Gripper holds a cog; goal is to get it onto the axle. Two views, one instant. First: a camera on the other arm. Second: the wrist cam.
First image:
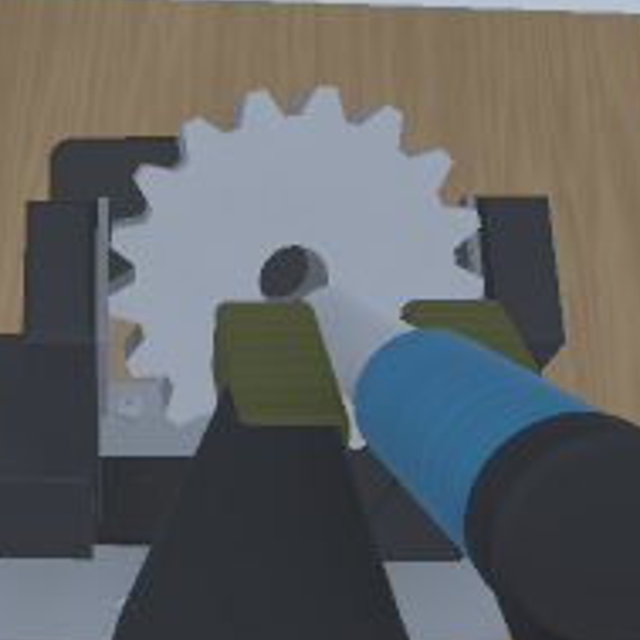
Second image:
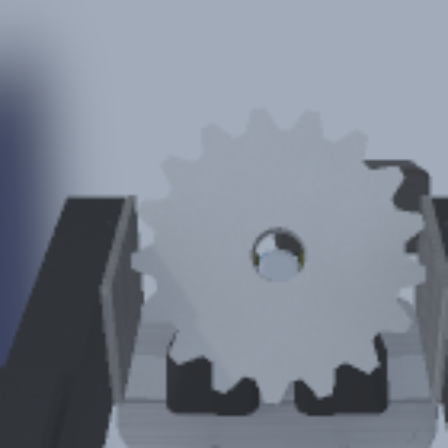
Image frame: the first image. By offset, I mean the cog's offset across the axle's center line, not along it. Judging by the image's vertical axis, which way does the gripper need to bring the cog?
Down
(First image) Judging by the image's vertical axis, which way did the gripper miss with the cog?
Up
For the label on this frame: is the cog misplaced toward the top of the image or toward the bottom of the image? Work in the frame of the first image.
Top
